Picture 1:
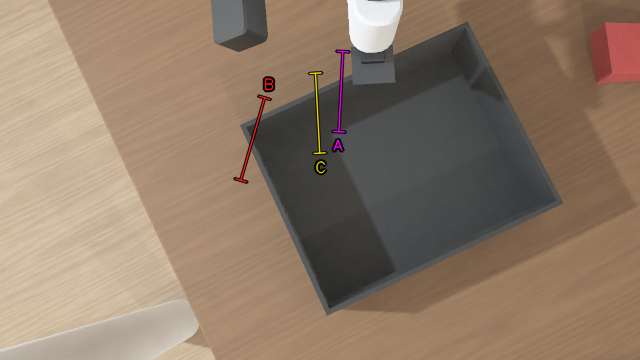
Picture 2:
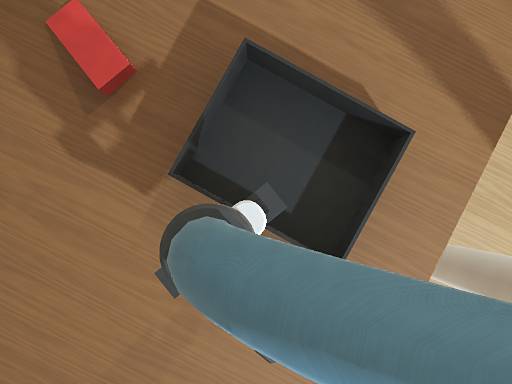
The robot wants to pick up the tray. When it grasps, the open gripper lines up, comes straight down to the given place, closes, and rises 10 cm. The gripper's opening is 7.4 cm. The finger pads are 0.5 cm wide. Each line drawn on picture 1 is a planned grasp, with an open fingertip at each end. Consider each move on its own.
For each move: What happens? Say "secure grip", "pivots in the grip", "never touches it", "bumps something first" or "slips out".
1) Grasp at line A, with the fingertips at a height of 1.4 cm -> secure grip
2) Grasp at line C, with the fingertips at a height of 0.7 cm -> secure grip
